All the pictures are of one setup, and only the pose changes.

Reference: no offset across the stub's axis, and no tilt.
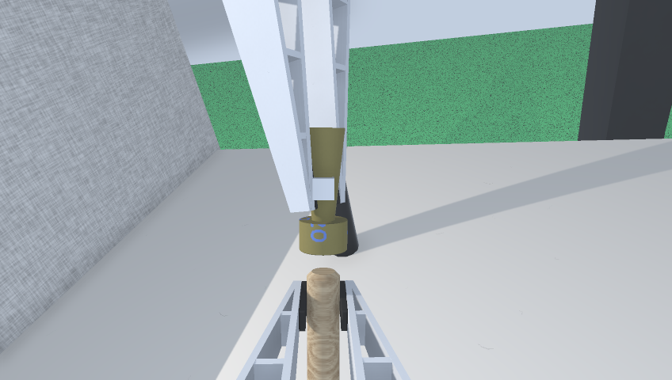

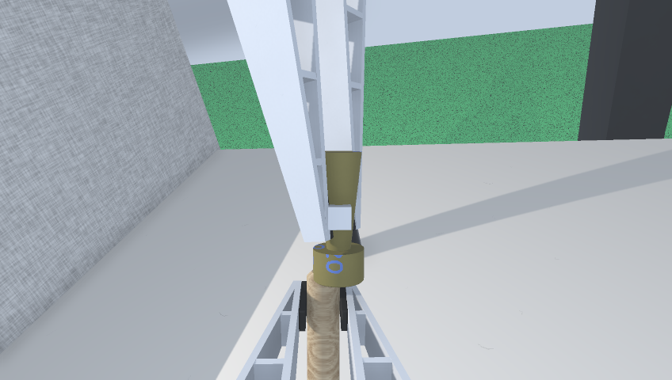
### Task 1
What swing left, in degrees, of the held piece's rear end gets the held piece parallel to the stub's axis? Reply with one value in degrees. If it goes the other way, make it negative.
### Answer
0
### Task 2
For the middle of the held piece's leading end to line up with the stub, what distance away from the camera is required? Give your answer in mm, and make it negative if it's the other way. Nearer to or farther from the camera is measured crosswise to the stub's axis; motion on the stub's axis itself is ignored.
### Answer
11
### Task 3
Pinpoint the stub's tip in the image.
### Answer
[323, 271]

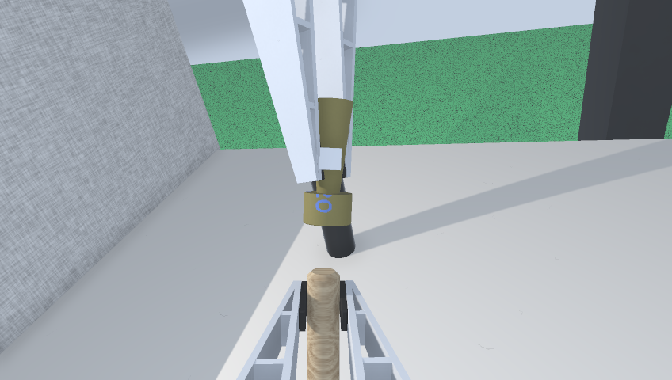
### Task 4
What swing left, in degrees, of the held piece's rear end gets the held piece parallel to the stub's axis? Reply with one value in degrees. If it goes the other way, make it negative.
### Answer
2
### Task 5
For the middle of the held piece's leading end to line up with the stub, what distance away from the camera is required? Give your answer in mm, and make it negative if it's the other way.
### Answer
0
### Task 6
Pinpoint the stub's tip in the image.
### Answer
[323, 271]

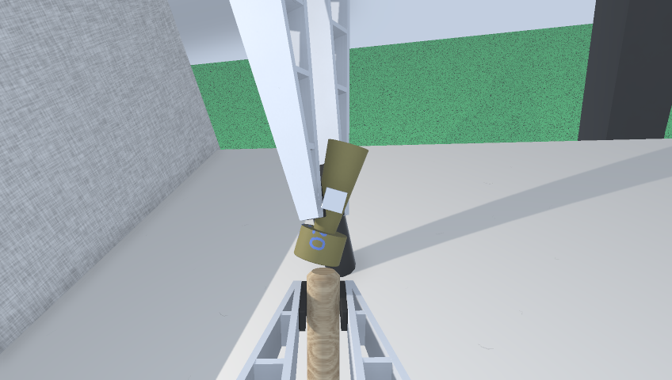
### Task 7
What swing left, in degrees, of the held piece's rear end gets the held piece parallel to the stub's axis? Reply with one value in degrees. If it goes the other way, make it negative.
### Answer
16
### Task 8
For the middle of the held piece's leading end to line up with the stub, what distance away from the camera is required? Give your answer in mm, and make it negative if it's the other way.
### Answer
-2
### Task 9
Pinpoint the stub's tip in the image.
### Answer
[323, 271]

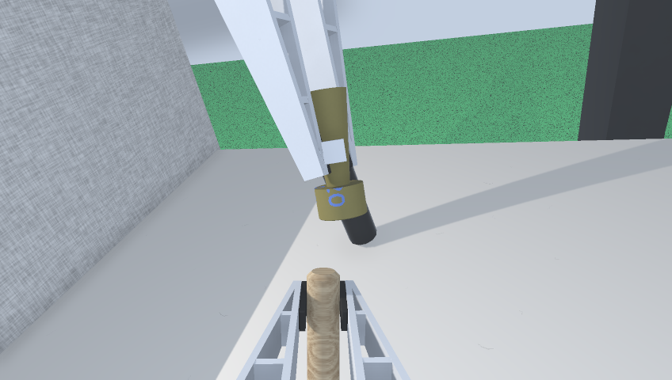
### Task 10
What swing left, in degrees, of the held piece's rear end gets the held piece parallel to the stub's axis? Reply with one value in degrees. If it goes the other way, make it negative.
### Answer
-9
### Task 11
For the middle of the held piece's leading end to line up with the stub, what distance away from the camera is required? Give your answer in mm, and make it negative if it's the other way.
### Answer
2
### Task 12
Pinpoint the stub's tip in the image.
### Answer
[323, 271]
